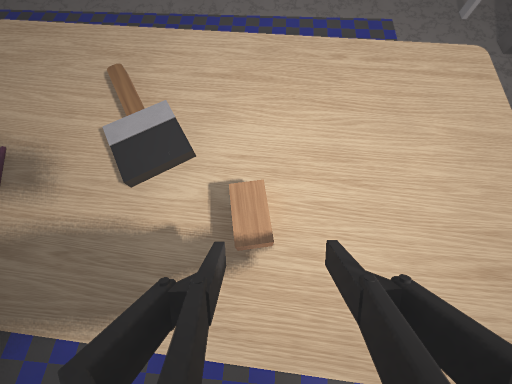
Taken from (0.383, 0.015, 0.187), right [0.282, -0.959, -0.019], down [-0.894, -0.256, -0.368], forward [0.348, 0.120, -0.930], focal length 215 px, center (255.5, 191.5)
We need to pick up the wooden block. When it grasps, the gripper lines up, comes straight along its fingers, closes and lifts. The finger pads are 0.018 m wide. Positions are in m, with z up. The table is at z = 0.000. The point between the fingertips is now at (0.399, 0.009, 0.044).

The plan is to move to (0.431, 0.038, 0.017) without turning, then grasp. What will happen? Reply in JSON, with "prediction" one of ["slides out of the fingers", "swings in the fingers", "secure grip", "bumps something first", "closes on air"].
{"prediction": "secure grip"}

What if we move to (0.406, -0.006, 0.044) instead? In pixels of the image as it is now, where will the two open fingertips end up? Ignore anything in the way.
(251, 250) and (351, 249)

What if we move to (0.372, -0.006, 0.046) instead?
(235, 307) and (346, 306)
